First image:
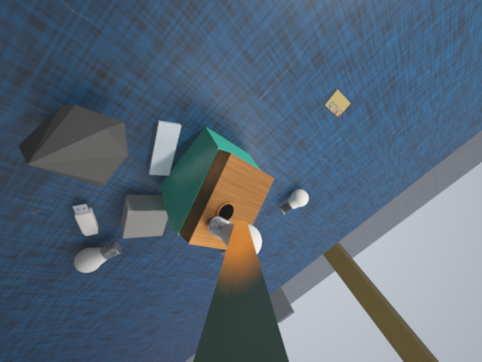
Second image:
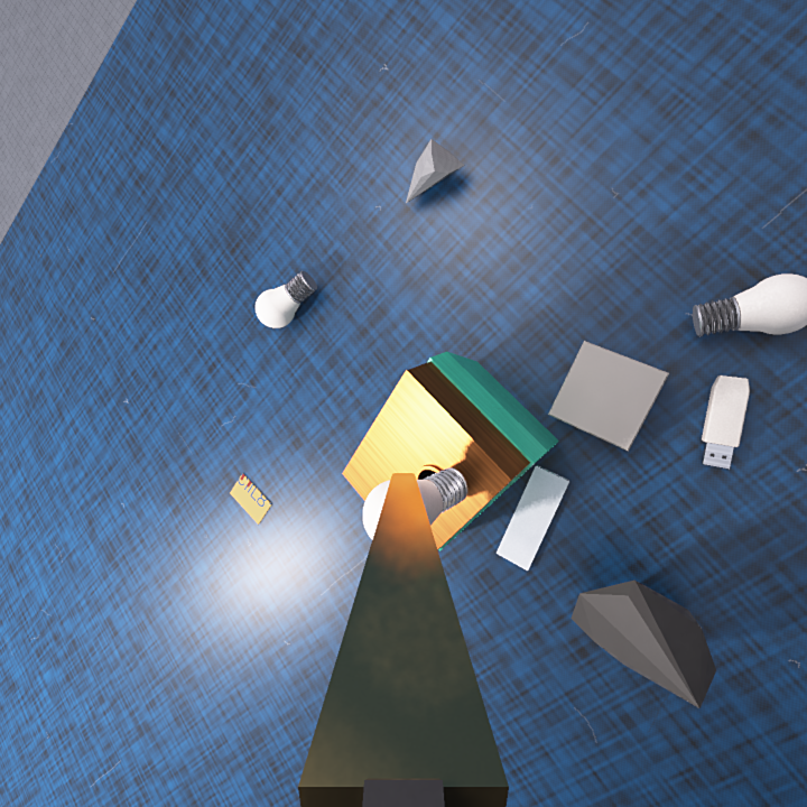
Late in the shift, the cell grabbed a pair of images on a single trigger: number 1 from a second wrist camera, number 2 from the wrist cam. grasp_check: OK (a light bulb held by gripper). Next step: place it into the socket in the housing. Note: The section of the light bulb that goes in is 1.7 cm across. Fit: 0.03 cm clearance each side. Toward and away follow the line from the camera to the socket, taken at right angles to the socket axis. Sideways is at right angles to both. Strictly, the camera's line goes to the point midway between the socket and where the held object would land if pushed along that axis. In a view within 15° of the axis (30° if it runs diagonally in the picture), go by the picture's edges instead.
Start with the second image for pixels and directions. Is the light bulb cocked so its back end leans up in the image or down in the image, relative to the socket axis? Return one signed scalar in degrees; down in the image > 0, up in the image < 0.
-7

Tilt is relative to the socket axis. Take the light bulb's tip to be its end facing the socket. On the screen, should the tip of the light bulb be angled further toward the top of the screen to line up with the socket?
Yes

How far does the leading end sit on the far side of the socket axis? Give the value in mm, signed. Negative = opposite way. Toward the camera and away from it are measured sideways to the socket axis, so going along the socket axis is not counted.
-14.2

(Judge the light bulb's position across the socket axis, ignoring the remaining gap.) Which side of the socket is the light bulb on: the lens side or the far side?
the lens side

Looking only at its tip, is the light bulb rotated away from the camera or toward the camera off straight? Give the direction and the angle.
Toward the camera, 5°

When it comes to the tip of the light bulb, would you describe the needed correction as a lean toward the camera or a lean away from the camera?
Away
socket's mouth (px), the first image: (226, 212)
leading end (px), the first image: (215, 224)
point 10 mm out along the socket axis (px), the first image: (232, 217)
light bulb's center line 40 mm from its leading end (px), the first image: (248, 243)
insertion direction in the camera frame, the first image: [-0.63, -0.30, 0.72]
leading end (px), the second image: (454, 484)
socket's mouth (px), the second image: (431, 486)
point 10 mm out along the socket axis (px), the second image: (419, 494)
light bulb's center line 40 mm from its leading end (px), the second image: (388, 518)
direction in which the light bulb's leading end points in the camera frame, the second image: [0.74, -0.24, 0.63]
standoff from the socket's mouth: 1.3 mm
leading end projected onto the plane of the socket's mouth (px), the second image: (456, 483)
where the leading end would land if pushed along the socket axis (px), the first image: (214, 224)
